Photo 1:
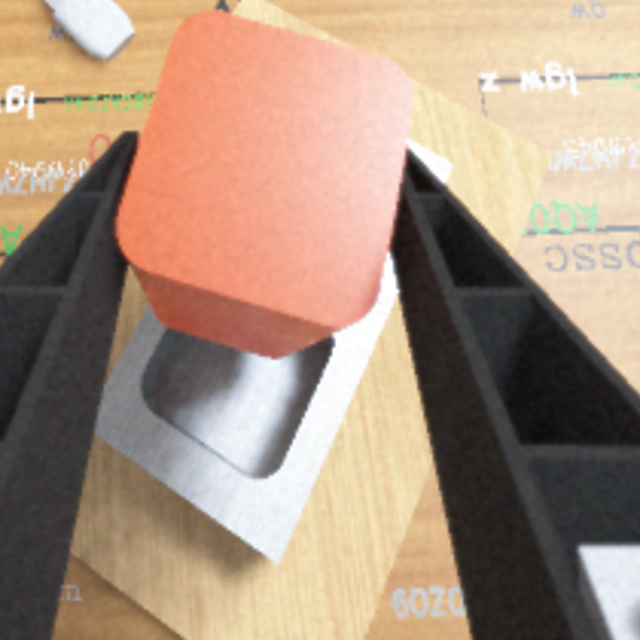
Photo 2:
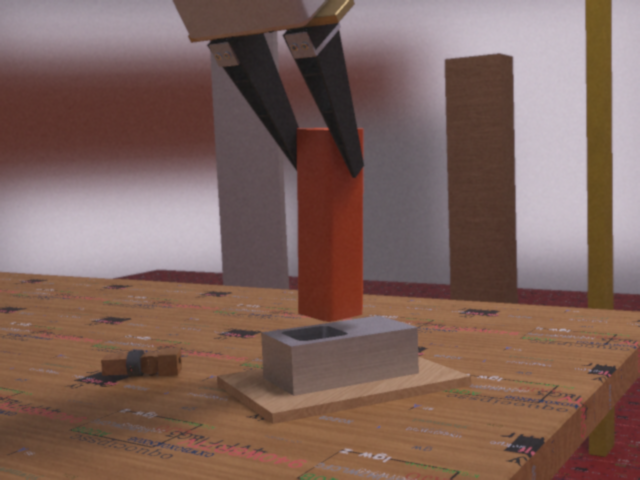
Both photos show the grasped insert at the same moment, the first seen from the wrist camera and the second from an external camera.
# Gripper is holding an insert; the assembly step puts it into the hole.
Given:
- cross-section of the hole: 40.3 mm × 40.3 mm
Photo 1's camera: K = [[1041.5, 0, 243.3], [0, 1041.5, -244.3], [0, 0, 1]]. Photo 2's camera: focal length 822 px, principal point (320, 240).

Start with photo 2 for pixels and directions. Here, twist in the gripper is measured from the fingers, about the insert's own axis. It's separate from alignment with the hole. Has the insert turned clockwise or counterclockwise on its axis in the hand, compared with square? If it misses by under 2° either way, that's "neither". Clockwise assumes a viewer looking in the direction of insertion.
Clockwise

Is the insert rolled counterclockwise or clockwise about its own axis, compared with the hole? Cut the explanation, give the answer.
Counterclockwise

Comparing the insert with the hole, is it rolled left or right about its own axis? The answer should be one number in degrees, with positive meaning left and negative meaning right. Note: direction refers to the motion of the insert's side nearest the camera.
-15

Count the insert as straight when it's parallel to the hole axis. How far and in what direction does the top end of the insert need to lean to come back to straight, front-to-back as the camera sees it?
4° away from the camera

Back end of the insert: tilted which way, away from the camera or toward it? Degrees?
Toward the camera, 4°

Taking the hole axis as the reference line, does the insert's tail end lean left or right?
Right

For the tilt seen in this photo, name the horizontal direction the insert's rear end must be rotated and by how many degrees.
Left, 2°

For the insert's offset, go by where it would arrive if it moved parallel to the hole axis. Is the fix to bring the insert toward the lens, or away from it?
Toward the lens, 17.9 mm.

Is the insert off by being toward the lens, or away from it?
Away from the lens, 17.9 mm.
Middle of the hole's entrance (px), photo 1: (238, 362)
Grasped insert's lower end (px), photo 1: (238, 261)
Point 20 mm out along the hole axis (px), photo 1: (236, 356)
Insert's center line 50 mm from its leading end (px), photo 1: (246, 236)
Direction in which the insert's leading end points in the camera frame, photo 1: [-0.04, 0.52, 0.85]
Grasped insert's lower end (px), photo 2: (330, 313)
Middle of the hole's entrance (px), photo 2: (314, 333)
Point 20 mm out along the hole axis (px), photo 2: (313, 306)
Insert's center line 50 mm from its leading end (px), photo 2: (330, 247)
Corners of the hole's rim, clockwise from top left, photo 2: (278, 332), (326, 325), (351, 334), (300, 342)
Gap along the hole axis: 10.7 mm
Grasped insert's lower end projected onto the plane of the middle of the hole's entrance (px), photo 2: (331, 327)
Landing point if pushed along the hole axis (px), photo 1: (239, 267)

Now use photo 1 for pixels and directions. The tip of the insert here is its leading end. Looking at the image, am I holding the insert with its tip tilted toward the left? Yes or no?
Yes

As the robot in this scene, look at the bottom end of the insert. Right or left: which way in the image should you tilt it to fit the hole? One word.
right
